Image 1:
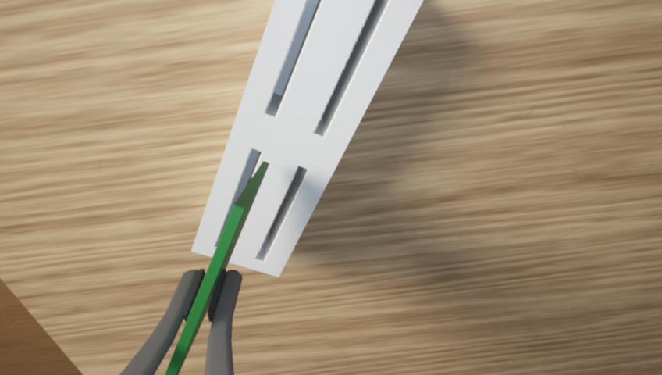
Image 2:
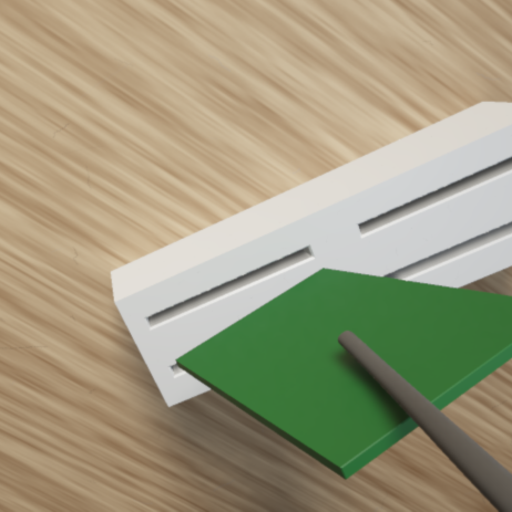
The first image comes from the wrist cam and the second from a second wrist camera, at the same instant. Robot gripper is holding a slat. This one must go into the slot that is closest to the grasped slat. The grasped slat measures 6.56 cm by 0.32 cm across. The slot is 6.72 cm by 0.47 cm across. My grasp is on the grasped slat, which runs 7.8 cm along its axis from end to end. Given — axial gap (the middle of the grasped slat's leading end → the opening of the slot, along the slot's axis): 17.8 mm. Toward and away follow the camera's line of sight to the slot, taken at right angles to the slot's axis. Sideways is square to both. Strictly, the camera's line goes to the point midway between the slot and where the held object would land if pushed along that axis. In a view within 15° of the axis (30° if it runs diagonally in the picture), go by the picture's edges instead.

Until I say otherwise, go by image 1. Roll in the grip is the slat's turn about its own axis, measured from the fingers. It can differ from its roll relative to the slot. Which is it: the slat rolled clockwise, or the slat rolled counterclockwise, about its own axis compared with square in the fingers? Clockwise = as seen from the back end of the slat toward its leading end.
clockwise
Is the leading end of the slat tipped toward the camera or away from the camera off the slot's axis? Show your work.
Leading end at (240, 224)
50 mm back along its center line: (218, 268)
If it were straight, that would be at (215, 308)
The difference has a component of 32.4 px toward the camera
At about 1.93 px/mm, that's 32.4 / 1.93 = 16.8 mm
Its back end leans asin(16.8 / 50) = 20° that way, so its leading end points away from the camera
Answer: away
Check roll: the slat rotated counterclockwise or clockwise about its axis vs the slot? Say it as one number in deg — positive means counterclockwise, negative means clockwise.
-1
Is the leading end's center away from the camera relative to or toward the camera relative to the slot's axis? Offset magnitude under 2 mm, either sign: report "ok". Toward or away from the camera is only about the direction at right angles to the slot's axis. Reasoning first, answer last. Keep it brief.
Image 1: leading end at (240, 224), slot at (236, 204)
Image 2: leading end at (252, 315), slot at (227, 288)
Let g be the gap along the axis, d the offset away from image 1's camera, and s the offset to the right in image 1
s ≈ 5.0 mm
In image 1 it looks 8.6 mm out along the axis: 0.6 g + 0.8 d - 0.02 s = 8.6
In image 2 it looks 1.9 mm across the axis (right is positive): -0.99 d - 0.11 s = 1.9
Solving: g = 17.8 mm, d = -2.5 mm
Answer: toward
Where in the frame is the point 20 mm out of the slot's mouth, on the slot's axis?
(228, 228)
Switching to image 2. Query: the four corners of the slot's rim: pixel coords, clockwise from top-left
(145, 318), (309, 246), (313, 257), (150, 328)
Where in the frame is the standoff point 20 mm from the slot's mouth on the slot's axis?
(242, 310)
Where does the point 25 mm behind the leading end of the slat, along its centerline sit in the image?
(298, 331)
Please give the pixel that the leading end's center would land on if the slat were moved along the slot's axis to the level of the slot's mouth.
(239, 296)
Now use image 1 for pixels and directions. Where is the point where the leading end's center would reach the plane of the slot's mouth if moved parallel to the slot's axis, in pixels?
(247, 203)
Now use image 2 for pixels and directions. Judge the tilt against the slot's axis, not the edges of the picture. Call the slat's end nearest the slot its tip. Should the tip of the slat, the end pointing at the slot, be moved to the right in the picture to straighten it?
Yes
